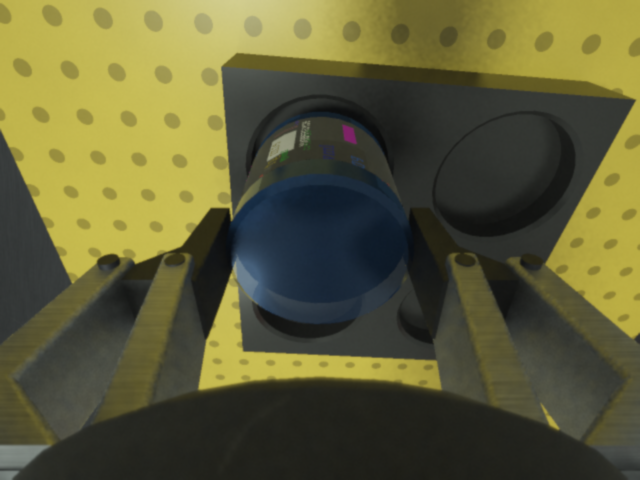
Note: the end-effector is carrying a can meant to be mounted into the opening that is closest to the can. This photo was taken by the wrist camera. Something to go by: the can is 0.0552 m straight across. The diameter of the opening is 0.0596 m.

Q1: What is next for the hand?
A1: It's lined up and straight, so slide it straight in.
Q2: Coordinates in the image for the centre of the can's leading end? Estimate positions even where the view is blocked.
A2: [320, 177]
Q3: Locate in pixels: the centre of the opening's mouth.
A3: [319, 171]
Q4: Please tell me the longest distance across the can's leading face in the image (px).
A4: 122
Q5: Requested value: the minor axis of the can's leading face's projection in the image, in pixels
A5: 112
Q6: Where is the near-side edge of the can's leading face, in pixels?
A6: [320, 115]
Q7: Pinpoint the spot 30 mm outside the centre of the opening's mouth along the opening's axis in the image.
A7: [319, 206]
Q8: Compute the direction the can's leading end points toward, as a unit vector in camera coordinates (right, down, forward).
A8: [0.00, -0.58, 0.82]
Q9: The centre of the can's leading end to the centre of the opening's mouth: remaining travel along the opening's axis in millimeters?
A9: 5.1 mm
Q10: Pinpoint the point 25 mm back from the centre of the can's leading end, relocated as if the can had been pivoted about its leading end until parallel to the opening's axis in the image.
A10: [320, 207]
